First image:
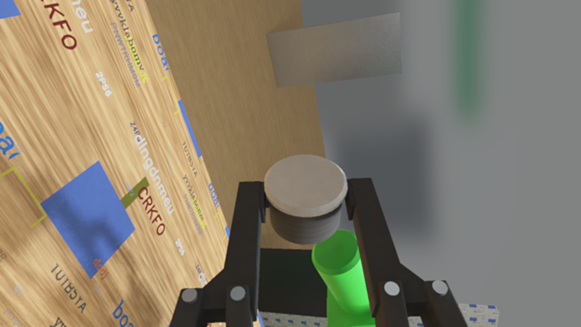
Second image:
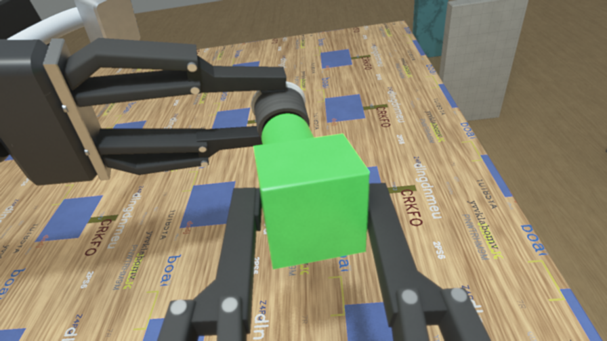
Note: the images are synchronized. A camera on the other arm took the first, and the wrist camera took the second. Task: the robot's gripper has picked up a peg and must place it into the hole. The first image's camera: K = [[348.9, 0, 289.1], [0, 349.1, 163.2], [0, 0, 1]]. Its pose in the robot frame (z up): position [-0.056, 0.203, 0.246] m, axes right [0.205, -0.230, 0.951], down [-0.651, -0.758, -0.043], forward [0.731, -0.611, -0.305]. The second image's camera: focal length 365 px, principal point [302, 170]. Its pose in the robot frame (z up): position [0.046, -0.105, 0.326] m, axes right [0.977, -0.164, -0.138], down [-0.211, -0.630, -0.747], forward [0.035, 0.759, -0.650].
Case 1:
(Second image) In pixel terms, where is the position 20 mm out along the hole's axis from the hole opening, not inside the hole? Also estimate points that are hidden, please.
[289, 151]

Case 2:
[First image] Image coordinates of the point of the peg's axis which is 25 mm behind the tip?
[349, 274]

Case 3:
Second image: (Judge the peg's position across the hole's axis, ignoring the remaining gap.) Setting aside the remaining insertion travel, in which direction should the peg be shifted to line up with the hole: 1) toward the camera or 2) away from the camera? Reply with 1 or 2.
2

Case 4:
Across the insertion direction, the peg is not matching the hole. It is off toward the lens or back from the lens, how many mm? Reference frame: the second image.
Toward the lens, 16 mm.

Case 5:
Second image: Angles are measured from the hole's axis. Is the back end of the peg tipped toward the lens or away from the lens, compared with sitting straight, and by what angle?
Toward the lens, 21.0°

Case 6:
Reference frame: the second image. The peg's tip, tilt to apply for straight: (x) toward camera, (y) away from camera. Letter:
x

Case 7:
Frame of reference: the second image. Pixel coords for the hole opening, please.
[283, 127]

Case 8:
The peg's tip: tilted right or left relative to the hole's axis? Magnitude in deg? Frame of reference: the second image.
3.5° left

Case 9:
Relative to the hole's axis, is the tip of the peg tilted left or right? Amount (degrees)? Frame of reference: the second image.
3.5° left

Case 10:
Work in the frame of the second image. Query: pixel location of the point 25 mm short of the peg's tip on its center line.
[293, 157]

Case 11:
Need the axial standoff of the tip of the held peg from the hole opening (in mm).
21

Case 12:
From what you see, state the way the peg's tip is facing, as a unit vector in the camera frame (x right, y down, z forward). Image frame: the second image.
[-0.20, -0.50, 0.84]

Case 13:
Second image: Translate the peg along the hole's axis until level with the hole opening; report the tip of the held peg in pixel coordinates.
[279, 109]

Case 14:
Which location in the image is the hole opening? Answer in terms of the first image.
[304, 216]

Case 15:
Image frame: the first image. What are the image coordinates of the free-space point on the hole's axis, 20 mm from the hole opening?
[304, 241]

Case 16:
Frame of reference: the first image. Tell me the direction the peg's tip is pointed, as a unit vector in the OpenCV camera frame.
[-0.38, -0.71, -0.60]

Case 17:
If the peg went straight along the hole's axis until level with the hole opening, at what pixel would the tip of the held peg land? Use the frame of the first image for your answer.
[338, 221]

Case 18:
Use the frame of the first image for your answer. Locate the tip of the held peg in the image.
[335, 248]

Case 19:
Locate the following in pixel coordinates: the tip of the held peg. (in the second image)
[285, 135]
